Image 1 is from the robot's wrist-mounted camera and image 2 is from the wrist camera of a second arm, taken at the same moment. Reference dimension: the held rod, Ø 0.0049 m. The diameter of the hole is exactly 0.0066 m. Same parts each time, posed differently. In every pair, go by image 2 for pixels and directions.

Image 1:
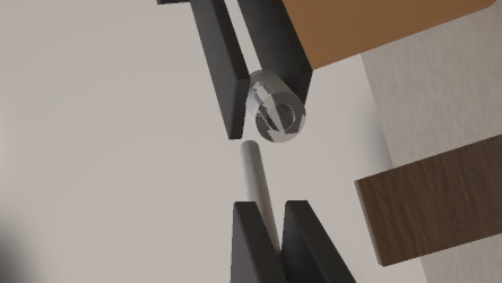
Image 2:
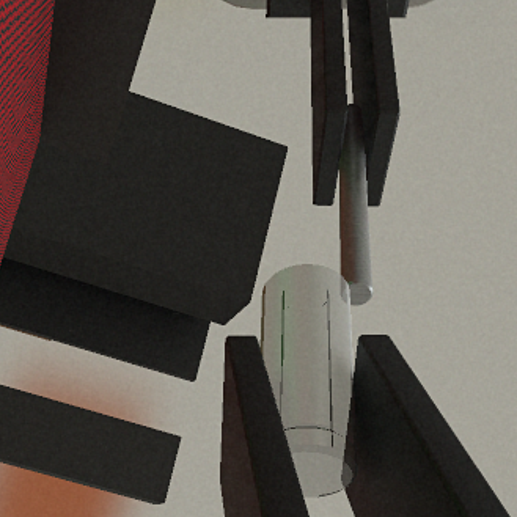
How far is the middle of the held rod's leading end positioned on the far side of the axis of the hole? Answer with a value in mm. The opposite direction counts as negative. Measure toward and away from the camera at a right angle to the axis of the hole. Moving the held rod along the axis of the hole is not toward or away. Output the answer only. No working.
+7
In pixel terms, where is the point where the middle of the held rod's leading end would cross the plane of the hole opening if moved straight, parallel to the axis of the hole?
(358, 323)

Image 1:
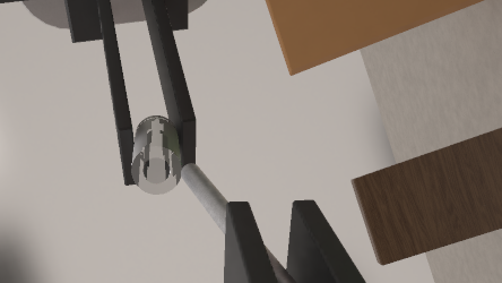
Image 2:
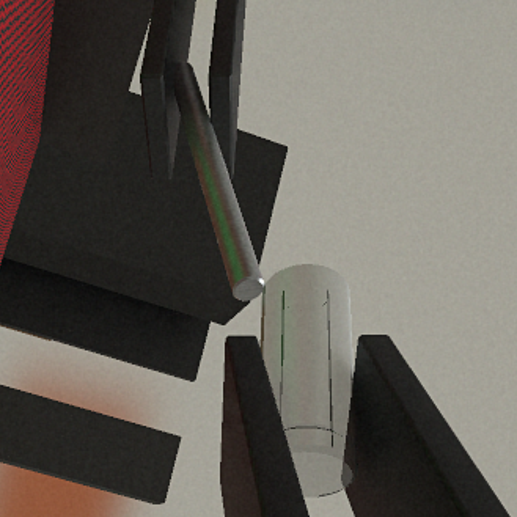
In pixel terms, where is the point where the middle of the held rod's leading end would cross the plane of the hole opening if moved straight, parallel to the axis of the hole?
(248, 294)

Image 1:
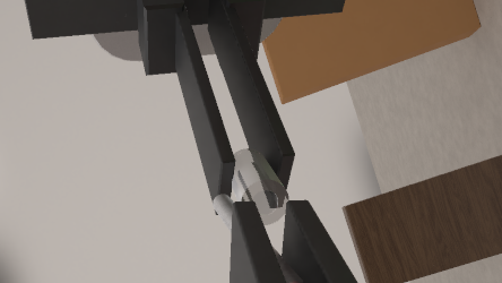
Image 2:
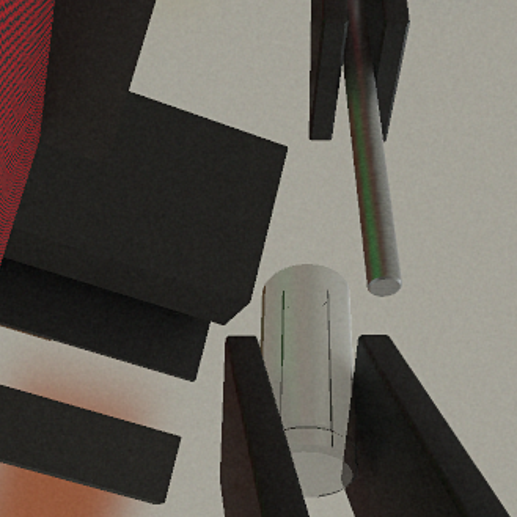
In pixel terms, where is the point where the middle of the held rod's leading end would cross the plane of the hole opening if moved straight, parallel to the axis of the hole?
(385, 294)
